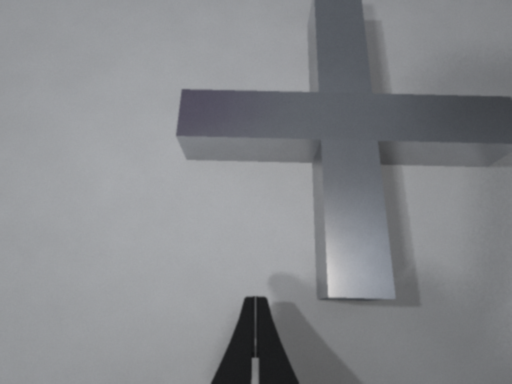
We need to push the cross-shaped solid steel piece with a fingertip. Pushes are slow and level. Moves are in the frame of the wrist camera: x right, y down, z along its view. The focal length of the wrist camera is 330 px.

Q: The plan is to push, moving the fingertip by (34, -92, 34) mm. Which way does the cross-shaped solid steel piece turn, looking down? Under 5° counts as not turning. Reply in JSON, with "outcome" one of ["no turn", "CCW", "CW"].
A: {"outcome": "CW"}

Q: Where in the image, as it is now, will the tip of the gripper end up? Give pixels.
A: (323, 95)

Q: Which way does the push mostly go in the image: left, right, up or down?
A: up

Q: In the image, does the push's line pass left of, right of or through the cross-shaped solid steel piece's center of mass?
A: Left of it

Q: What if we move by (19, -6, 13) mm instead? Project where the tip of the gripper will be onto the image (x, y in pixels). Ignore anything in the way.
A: (299, 275)

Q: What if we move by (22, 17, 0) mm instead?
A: (309, 341)

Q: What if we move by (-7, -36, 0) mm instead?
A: (238, 211)
